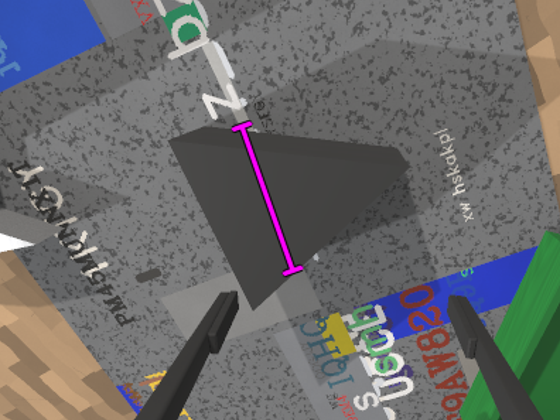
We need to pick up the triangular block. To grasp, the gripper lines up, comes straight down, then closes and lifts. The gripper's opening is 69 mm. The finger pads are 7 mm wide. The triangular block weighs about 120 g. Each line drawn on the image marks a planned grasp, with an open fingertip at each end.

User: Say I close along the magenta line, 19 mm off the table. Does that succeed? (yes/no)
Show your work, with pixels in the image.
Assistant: Open fingertips: (241, 126) and (292, 270)
Way in: clear.
The fingers overlap it by 23 mm from their tips.
Width at the pads: 61 mm
Once gripped, the pads press on it about 25° from head-on.
Weight: about 120 g
Center of mass: (283, 196), 8 mm horizontally from the middle of where it's gripped
The pads can hold that.
Answer: yes
